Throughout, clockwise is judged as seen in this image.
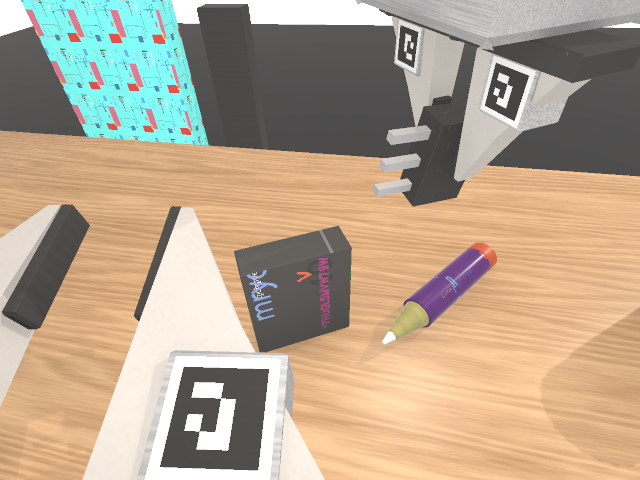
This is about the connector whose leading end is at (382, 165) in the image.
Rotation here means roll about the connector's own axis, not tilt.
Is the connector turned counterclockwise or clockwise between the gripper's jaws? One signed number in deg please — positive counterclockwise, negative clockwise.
-8.4
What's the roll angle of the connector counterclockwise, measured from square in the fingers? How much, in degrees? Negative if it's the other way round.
-8.4
